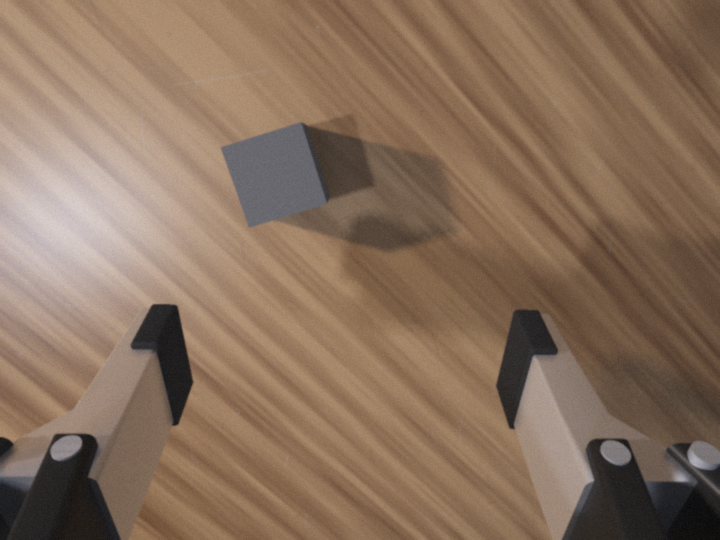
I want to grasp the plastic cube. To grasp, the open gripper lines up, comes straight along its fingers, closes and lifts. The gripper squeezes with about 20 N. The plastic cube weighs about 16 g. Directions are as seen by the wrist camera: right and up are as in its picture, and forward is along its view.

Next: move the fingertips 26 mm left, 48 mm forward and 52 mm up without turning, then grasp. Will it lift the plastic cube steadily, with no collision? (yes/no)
yes
